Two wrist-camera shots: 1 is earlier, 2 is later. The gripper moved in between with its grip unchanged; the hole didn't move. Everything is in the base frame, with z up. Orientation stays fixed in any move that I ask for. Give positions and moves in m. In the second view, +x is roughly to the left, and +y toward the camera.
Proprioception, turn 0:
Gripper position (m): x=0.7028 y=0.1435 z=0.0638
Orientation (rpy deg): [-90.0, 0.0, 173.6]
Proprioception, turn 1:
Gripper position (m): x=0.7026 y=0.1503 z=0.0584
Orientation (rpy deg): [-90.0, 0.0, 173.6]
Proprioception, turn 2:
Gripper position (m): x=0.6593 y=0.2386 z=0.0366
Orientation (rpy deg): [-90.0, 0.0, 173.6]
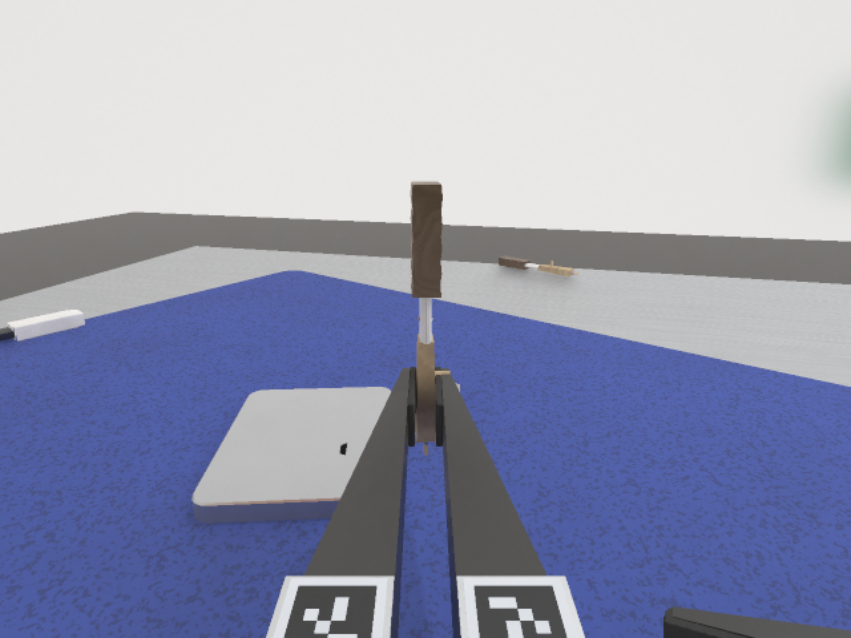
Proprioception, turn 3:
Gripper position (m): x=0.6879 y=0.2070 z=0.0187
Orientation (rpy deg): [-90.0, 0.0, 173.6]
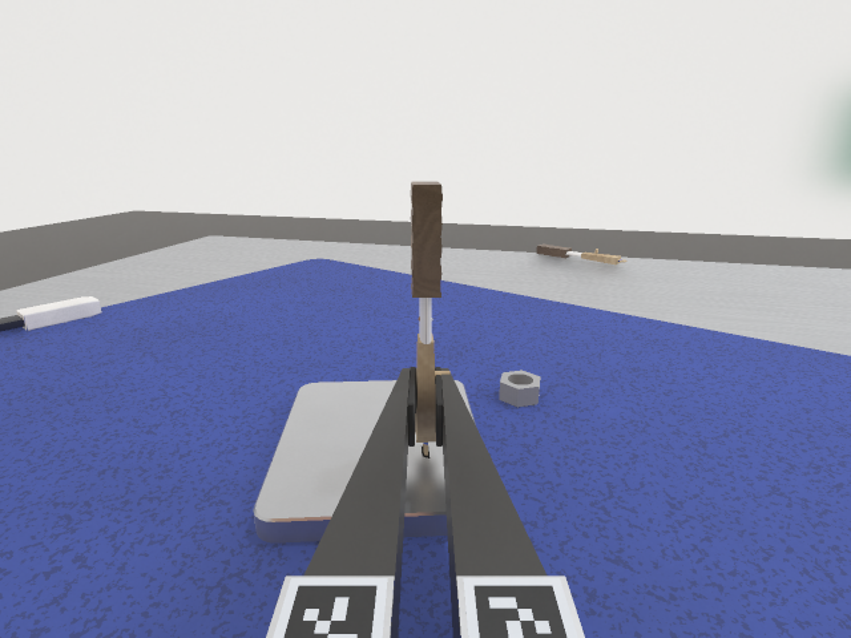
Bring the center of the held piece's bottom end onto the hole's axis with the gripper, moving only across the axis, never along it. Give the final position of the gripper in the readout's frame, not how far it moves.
x=0.6879 y=0.2066 z=0.0187
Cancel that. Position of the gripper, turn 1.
x=0.7026 y=0.1503 z=0.0584
